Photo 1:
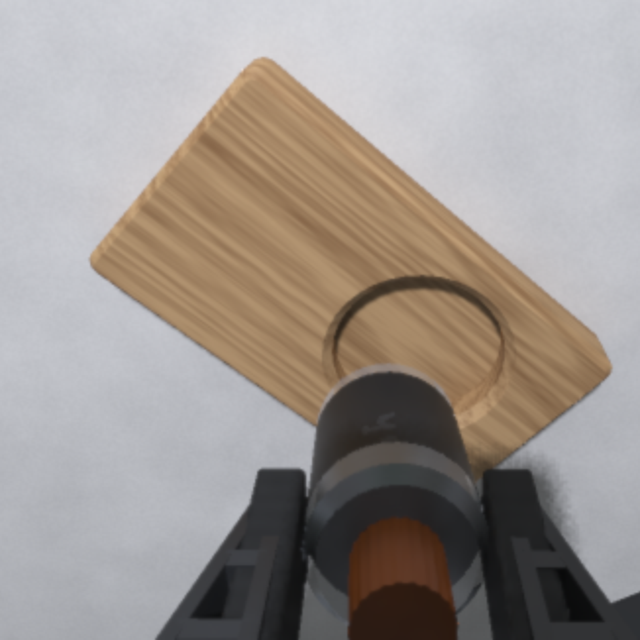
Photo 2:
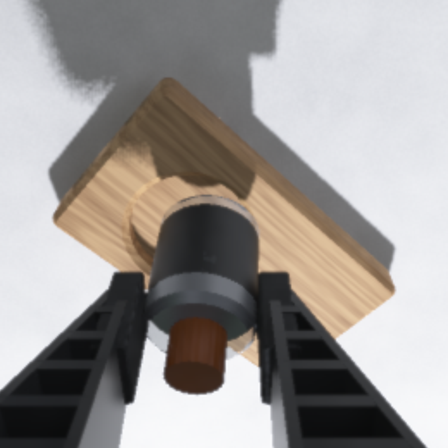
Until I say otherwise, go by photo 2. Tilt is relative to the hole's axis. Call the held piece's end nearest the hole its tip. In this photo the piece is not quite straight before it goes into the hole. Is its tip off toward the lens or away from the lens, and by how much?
Toward the lens, 13°

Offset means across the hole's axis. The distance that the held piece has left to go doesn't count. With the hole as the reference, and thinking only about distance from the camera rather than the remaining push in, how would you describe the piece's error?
Closer to the camera than the target

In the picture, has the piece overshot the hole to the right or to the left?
It has overshot to the right.

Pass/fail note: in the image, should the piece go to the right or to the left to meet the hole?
To the left

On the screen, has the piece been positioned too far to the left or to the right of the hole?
It has been positioned too far to the right.
